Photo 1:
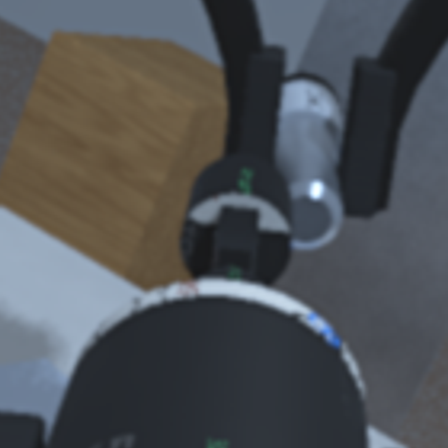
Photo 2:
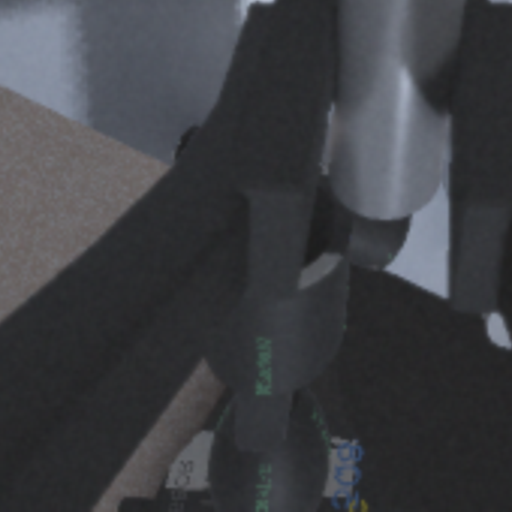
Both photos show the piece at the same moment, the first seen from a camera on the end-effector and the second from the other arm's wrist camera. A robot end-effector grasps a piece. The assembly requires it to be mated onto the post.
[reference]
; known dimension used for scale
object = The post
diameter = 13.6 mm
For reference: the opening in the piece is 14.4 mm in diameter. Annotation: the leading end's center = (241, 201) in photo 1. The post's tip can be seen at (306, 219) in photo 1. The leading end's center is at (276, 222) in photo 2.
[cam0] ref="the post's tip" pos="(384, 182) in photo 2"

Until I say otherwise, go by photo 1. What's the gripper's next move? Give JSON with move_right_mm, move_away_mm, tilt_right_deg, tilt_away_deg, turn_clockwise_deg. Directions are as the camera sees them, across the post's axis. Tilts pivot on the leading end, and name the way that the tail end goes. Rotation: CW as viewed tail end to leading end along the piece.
{"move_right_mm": 12.0, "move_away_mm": 4.8, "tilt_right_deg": 0, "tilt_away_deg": 0, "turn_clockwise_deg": 0}
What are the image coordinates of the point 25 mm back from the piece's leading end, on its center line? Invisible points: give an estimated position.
(234, 262)
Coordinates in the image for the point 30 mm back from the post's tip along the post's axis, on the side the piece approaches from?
(309, 295)
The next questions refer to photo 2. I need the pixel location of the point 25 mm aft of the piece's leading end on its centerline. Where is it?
(272, 351)
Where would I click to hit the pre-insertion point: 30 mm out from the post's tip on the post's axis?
(369, 335)
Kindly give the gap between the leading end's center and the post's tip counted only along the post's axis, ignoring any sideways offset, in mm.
3.8
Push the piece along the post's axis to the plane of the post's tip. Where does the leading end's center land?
(276, 201)
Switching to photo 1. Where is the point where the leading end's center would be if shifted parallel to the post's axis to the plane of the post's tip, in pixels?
(241, 193)
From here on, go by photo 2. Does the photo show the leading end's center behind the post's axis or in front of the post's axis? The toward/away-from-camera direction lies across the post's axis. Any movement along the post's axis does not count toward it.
in front
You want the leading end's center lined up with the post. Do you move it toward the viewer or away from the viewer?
away
